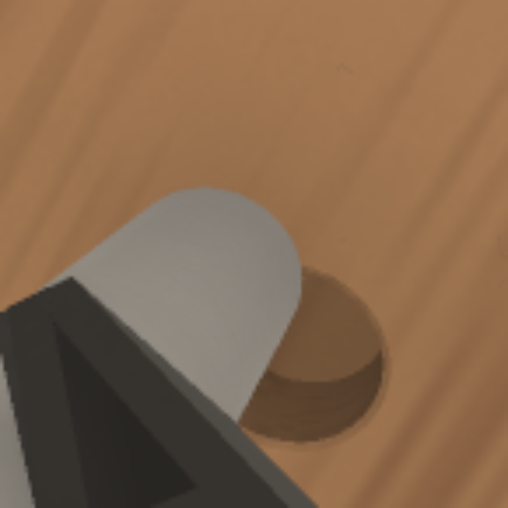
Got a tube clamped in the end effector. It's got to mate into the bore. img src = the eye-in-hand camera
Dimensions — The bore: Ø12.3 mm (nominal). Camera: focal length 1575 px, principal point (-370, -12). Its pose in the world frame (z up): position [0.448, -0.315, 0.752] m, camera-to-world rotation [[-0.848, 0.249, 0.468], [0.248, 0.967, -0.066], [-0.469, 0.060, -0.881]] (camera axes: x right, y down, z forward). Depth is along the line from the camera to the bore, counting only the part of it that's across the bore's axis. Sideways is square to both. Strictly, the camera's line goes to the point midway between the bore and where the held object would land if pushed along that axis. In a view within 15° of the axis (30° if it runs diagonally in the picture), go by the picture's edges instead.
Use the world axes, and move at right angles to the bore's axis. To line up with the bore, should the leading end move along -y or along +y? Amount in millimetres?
+y, 7.1 mm
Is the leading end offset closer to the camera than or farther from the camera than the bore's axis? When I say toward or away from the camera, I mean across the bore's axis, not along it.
Closer
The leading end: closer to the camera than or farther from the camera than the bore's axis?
Closer
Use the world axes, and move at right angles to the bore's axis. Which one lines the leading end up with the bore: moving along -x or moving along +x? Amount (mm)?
-x, 2.8 mm
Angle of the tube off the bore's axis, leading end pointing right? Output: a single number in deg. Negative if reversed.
1.4
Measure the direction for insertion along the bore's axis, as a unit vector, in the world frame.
[0.00, 0.00, -1.00]
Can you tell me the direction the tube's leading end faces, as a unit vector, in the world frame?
[0.00, 0.04, -1.00]
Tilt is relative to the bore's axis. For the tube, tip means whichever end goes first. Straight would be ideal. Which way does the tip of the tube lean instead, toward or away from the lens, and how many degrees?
Away from the lens, 1.8°
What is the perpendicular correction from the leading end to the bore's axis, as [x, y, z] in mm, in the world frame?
[-2.8, 7.1, 0.0]
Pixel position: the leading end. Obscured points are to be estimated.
(209, 272)
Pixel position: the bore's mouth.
(284, 356)
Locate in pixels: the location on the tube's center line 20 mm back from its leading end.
(156, 335)
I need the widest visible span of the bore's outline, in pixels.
196 px
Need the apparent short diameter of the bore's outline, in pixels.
169 px
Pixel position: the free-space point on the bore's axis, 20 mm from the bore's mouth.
(249, 448)
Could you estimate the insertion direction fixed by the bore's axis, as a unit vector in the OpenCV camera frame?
[0.47, -0.06, 0.88]
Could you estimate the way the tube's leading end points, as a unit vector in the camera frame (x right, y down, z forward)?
[0.48, -0.02, 0.88]
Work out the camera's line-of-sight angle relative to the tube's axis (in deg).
13.6°
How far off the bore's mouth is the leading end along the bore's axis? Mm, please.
3.1 mm
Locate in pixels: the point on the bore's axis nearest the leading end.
(280, 368)
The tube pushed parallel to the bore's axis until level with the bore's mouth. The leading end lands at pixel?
(216, 263)
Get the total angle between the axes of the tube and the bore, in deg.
2.3°
